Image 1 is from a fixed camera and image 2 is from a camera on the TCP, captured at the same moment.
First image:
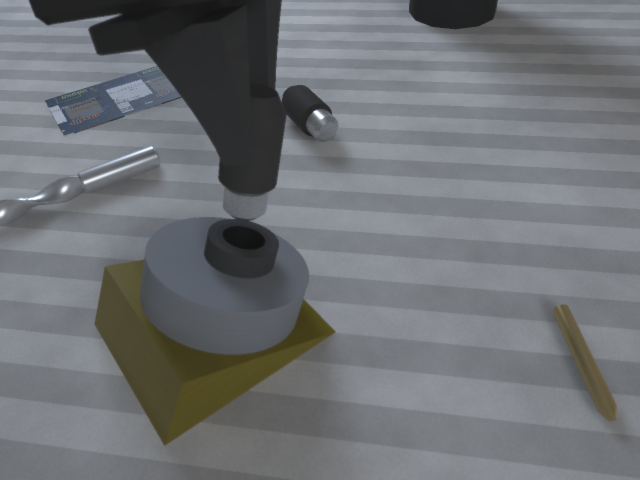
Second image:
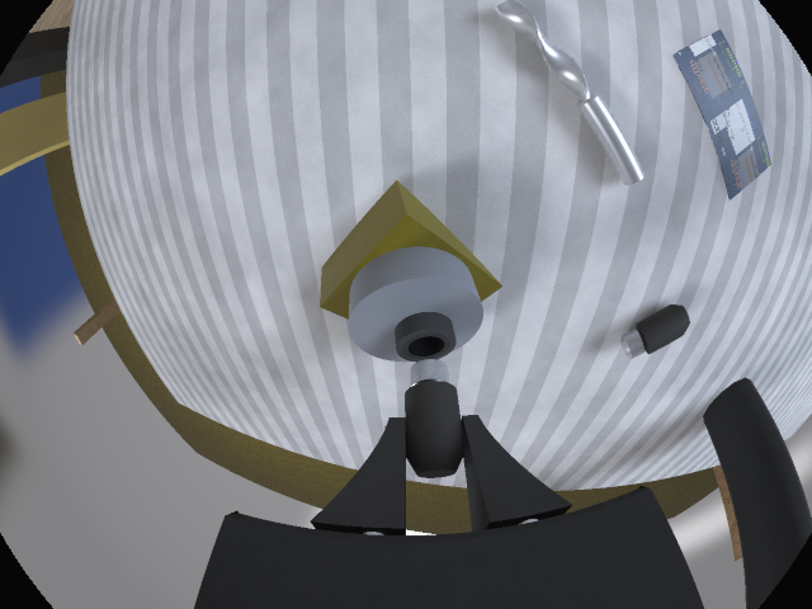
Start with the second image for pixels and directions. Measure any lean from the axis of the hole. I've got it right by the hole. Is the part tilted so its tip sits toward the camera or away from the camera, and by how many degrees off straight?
Tip away from the camera, 5.3°
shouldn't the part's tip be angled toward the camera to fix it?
yes
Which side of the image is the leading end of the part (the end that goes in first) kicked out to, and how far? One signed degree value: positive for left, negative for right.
-3.6°
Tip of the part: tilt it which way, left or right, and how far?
3.6° to the left
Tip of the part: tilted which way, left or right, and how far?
3.6° to the right
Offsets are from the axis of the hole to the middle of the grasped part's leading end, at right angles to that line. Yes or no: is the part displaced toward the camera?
Yes
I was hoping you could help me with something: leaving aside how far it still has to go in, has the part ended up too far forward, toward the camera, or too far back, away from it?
forward
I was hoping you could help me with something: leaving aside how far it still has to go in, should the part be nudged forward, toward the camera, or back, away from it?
back
